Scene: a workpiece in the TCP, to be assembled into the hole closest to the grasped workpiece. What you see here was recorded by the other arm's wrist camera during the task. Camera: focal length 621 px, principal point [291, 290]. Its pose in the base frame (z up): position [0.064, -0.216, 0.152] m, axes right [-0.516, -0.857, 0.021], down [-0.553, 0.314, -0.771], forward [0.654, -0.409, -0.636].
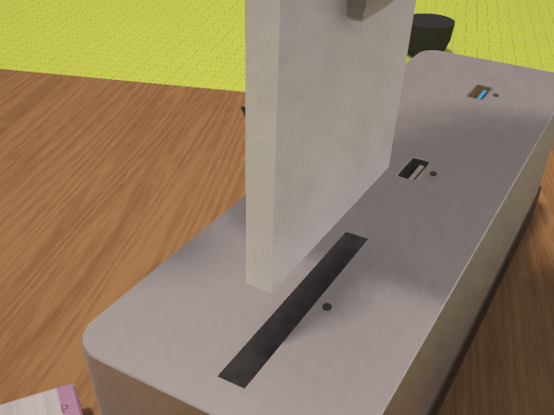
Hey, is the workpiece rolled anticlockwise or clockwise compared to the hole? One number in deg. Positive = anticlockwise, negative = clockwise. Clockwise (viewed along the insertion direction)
0.0
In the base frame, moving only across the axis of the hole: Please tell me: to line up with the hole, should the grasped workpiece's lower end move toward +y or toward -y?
+y
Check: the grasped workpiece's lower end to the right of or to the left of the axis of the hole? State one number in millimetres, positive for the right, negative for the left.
4.2
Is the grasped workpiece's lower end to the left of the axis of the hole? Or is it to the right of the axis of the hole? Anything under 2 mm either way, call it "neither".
right
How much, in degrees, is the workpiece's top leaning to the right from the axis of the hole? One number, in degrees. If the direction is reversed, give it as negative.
1.4
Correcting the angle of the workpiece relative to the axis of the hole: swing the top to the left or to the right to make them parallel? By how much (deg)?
left, 1.4°
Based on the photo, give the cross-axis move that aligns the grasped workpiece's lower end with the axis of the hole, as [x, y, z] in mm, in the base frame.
[-5.3, 8.7, 0.0]
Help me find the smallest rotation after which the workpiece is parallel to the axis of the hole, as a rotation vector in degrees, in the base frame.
[-1, 1, 0]
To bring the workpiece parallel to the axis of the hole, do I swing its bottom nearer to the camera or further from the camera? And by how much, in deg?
nearer, 0.6°
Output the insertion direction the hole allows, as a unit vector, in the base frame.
[0.00, 0.00, -1.00]
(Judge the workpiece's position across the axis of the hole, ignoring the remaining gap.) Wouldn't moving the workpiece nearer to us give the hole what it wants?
Yes
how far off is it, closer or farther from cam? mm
farther, 9.3 mm
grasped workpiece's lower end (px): [326, 217]
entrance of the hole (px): [302, 298]
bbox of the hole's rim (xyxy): [217, 231, 368, 388]
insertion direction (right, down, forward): [-0.02, 0.77, 0.64]
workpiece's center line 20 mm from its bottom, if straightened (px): [332, 129]
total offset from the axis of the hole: 10.2 mm
